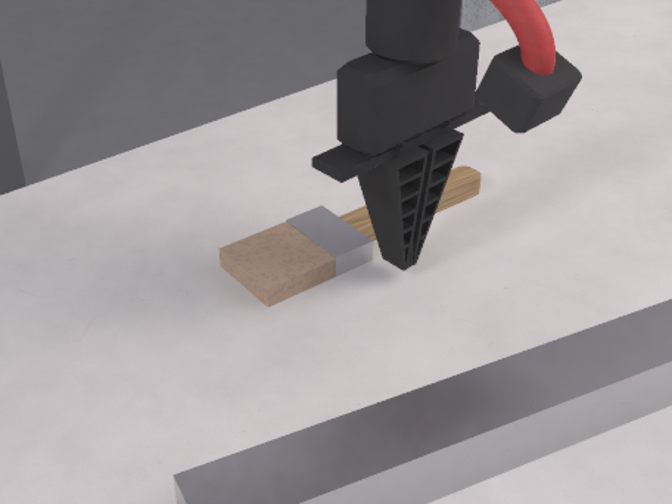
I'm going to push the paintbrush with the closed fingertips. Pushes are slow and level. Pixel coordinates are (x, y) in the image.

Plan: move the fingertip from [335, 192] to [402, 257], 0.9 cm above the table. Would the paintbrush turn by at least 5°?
Yes
